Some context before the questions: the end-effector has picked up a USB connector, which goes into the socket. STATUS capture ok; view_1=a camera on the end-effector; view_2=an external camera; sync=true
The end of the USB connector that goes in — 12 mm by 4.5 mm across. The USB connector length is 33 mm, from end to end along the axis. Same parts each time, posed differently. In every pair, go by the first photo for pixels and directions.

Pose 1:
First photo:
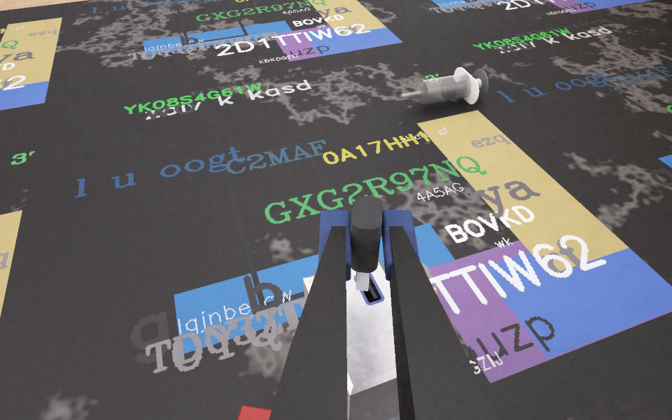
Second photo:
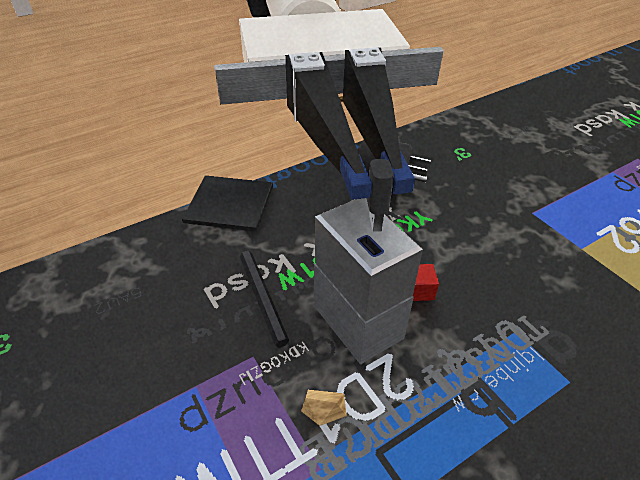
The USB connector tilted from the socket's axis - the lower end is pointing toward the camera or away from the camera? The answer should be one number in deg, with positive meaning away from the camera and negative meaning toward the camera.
0
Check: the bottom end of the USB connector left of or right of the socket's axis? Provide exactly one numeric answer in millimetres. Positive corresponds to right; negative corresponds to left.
-2.3
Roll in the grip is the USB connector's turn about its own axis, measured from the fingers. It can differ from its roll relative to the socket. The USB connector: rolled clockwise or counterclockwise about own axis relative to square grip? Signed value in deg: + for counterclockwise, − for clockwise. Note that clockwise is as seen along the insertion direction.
-7
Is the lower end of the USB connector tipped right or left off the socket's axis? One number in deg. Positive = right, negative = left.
0
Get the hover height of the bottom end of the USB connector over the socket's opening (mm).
11.6 mm

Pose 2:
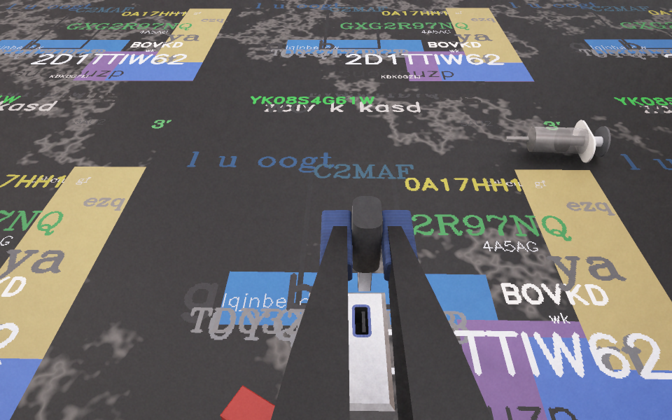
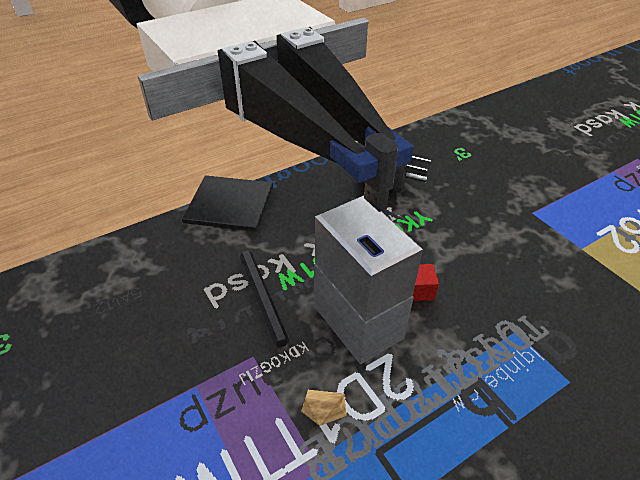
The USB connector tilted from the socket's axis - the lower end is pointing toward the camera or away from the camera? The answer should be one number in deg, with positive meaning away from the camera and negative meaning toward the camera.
0
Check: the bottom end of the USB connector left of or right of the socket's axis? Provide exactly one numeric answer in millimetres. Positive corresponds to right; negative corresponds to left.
0.0
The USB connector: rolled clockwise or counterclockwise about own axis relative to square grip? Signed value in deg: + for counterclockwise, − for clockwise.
0
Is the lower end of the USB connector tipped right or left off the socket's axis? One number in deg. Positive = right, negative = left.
0
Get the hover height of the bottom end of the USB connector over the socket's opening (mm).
27.9 mm

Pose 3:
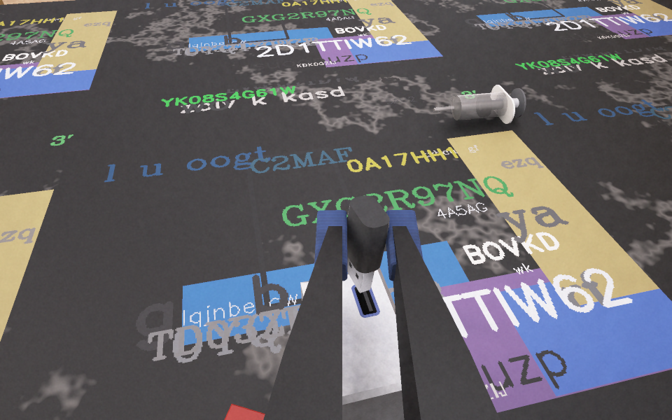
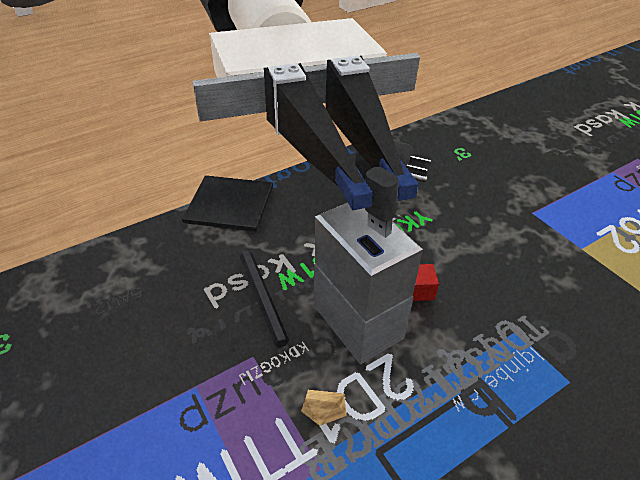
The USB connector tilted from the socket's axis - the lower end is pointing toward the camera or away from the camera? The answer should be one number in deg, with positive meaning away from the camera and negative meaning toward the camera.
-1
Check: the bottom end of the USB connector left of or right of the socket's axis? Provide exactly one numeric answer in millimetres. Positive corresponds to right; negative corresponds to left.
-3.4
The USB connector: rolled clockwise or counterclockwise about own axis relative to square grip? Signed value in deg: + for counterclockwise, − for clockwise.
25
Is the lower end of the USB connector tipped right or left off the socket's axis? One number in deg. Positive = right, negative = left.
-4
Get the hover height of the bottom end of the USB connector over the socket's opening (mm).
11.2 mm

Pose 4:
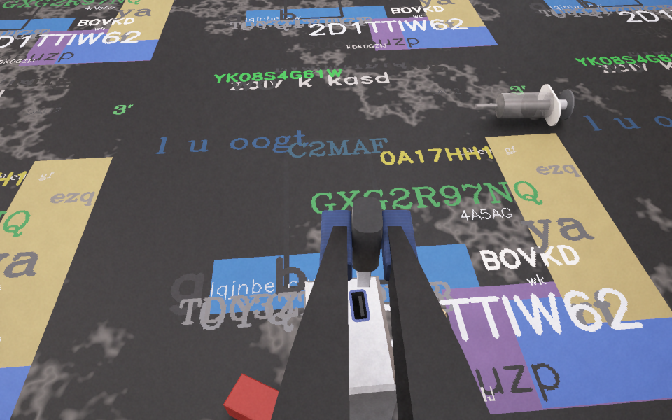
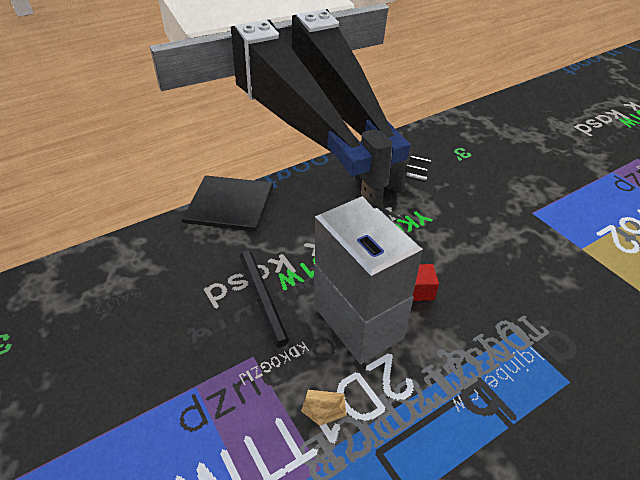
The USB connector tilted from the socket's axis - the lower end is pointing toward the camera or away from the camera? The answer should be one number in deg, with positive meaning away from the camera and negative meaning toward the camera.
1
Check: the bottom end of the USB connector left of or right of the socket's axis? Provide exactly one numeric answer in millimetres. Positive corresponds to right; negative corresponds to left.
0.5
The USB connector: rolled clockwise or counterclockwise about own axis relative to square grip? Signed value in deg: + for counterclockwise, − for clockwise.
0
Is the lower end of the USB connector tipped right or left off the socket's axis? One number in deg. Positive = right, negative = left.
0
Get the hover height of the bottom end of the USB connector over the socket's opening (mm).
27.9 mm
